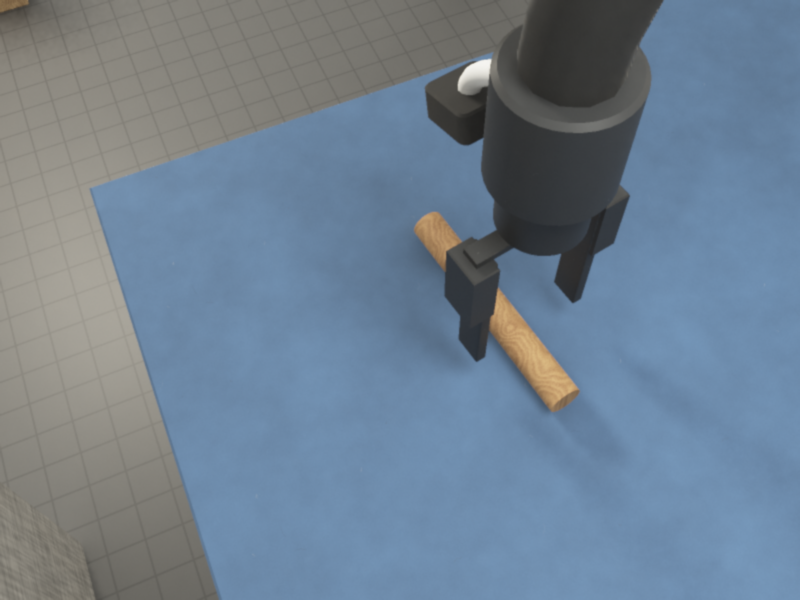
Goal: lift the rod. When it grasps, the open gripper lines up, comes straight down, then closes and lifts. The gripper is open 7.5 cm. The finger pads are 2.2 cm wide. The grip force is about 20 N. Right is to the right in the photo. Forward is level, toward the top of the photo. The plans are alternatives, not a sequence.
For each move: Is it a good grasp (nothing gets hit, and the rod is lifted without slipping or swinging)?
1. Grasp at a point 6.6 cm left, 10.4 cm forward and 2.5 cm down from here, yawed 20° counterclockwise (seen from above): No
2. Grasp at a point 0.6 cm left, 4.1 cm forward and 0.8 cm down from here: No
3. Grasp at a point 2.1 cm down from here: Yes
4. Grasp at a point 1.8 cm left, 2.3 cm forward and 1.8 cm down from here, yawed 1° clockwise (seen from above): Yes
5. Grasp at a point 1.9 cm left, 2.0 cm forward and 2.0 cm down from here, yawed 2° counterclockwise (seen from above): Yes
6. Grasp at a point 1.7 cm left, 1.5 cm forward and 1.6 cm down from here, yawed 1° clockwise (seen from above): Yes
